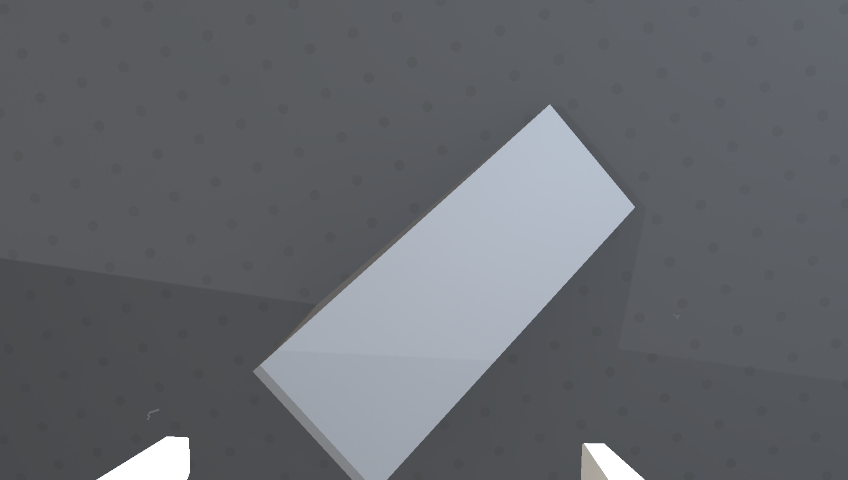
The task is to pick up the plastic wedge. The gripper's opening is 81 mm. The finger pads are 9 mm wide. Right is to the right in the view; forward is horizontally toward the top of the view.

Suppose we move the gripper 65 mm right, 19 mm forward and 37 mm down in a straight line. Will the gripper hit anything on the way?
Yes
